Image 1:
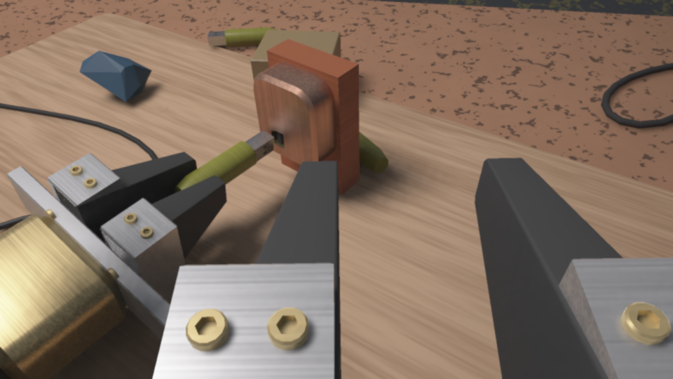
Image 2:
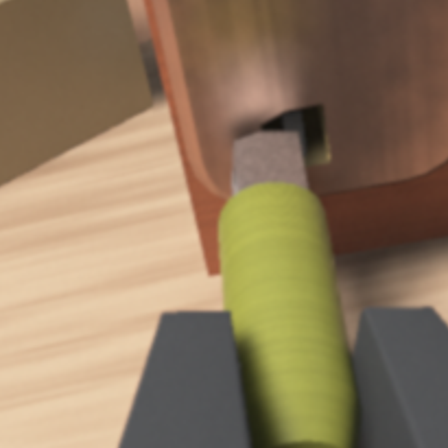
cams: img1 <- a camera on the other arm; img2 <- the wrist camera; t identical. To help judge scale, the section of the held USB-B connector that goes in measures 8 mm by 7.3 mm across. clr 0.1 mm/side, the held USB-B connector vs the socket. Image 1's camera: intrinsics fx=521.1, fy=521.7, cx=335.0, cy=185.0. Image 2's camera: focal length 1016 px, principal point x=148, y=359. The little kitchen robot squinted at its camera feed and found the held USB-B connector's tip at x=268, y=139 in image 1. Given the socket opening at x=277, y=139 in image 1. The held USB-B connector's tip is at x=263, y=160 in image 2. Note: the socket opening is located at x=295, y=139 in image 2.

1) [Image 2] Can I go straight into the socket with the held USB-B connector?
No. Roll the held USB-B connector 11° counterclockwise, as seen from its rear end. Move the held USB-B connector 4.0 mm right and 0.7 mm towards the camera. Then slide it straight in.
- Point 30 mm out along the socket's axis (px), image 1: x=226, y=174
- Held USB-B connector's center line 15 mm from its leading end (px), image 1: x=243, y=156
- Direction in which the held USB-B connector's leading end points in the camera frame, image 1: [0.64, -0.52, 0.57]
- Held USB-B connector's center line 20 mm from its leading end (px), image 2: x=277, y=268
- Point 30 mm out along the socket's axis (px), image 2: x=326, y=309
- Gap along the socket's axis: 2.0 mm
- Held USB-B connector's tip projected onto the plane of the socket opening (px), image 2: x=262, y=150
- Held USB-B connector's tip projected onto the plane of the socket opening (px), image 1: x=271, y=137
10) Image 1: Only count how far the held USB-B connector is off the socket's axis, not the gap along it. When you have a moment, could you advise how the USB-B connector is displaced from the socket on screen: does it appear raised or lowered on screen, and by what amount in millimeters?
Raised, 2.2 mm
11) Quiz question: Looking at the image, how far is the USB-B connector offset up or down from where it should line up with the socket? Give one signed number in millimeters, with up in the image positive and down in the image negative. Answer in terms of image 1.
+2.2 mm
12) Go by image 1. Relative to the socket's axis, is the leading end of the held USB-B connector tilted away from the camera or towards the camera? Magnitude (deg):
0°
